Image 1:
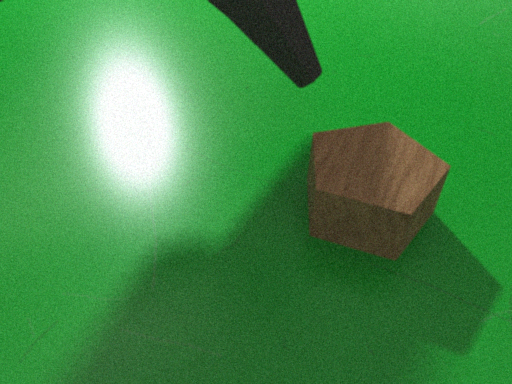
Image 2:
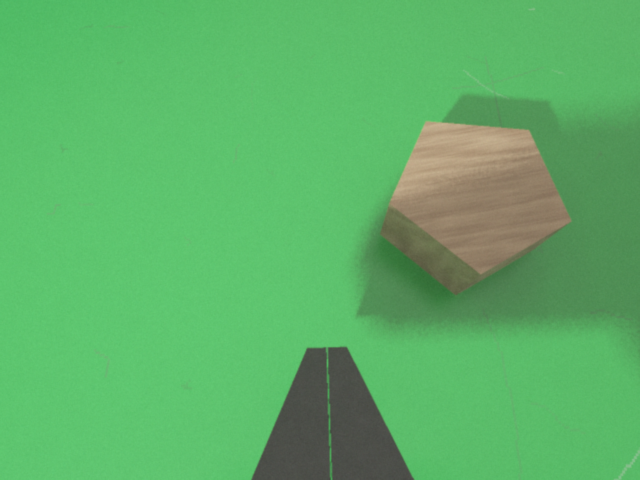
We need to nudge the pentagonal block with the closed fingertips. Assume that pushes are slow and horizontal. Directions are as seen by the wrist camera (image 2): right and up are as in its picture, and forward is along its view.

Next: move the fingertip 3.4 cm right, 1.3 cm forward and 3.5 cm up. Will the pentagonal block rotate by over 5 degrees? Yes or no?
No

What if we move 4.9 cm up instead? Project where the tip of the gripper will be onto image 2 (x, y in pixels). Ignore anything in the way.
(327, 169)

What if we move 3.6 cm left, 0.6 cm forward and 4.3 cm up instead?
(195, 194)

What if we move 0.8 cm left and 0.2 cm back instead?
(294, 359)
